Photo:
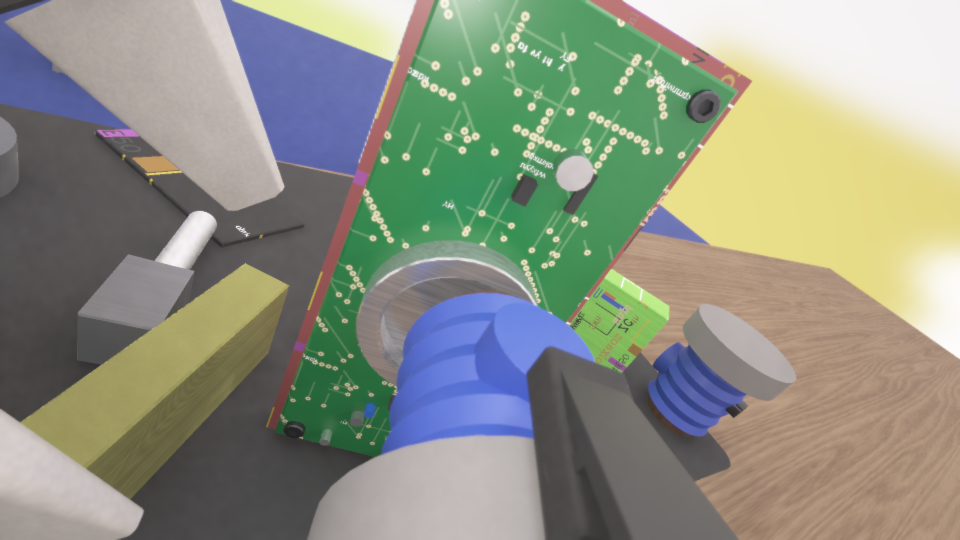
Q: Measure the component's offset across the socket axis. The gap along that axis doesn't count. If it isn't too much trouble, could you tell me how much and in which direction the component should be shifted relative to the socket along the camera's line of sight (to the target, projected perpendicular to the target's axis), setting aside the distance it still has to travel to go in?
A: 1.4 mm away from the camera
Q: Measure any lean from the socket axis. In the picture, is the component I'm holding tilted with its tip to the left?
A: No
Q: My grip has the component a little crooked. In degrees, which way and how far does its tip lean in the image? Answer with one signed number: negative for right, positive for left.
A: -2°
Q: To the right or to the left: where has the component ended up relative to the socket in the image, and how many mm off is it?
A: To the right, 8.7 mm
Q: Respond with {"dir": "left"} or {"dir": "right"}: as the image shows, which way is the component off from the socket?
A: {"dir": "right"}
